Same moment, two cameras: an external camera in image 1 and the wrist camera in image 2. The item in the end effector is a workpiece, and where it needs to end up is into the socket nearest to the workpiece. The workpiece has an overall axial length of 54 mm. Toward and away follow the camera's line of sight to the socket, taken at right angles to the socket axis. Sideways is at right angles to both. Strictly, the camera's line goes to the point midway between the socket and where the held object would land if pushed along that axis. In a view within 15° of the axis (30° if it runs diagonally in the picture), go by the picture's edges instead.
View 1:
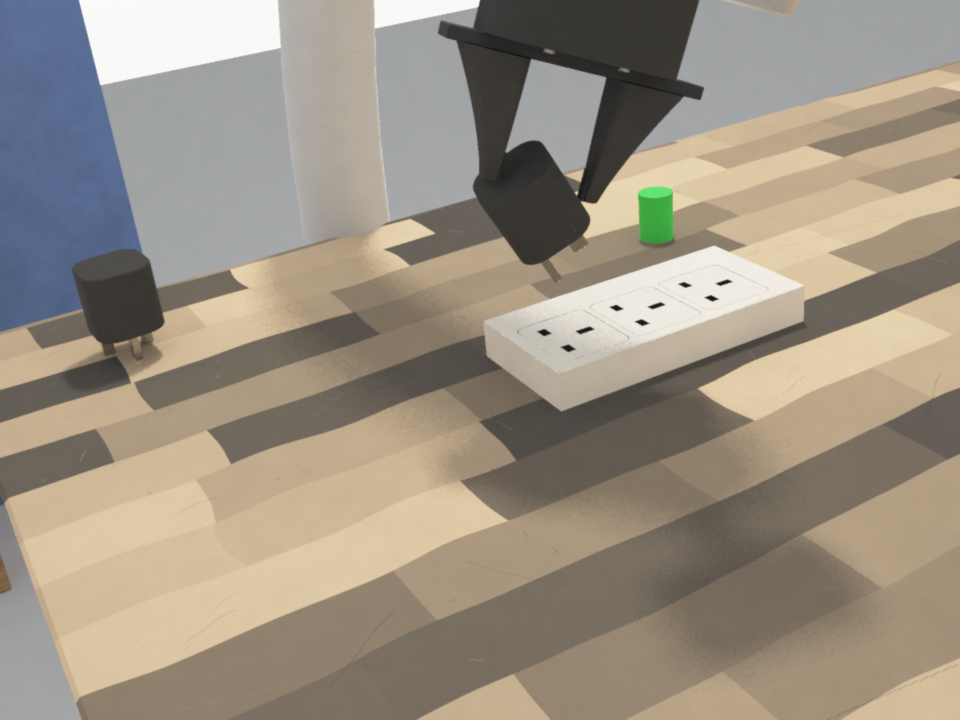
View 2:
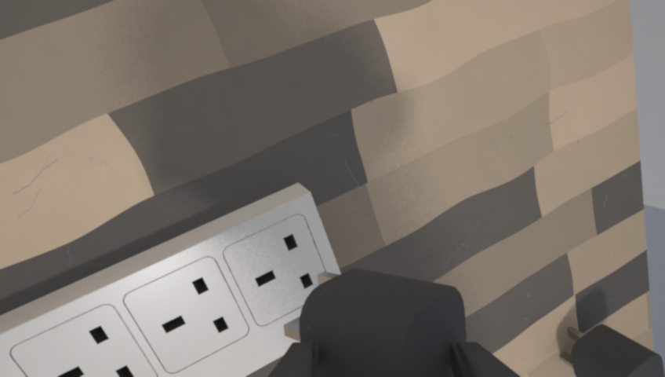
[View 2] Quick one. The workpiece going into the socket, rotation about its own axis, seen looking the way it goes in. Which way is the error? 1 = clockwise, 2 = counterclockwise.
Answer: 1
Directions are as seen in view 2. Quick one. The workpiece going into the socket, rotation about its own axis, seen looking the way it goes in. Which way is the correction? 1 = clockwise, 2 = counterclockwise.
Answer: 2
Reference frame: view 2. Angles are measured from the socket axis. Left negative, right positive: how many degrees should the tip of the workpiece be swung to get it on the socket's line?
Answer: 29°
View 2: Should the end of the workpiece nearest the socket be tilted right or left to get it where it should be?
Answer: right
